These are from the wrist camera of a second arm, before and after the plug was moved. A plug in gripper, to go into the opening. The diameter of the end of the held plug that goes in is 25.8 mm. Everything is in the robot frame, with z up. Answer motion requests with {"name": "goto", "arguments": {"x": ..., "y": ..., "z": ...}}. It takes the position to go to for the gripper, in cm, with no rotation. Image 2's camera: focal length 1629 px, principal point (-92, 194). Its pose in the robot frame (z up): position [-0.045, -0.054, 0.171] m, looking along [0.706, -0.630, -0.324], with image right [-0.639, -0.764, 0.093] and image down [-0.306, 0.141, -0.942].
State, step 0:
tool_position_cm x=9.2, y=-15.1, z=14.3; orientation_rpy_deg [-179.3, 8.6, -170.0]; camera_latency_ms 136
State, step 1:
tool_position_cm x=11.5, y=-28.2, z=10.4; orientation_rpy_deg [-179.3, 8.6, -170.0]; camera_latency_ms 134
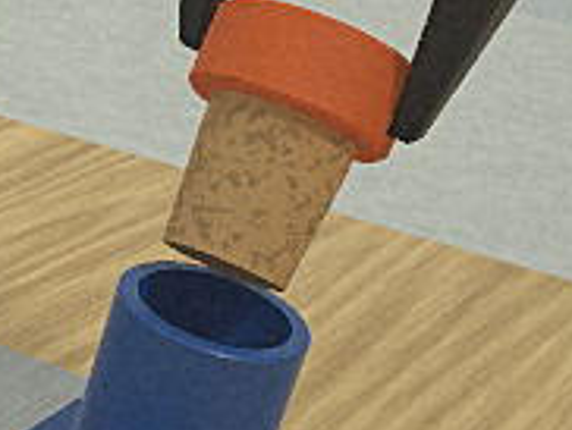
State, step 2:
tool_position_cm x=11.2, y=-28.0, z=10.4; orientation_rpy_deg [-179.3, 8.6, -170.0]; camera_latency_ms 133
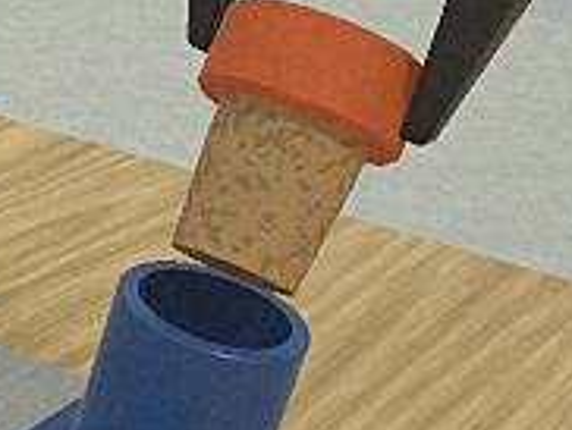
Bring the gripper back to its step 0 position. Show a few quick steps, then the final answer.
Now at x=11.2, y=-28.0, z=10.4
Move by x=-2.0, y=12.9, z=3.9
x: 11.2 - 2.0 = 9.2
y: -28.0 + 12.9 = -15.1
z: 10.4 + 3.9 = 14.3
Final answer: {"name": "goto", "arguments": {"x": 9.2, "y": -15.1, "z": 14.3}}
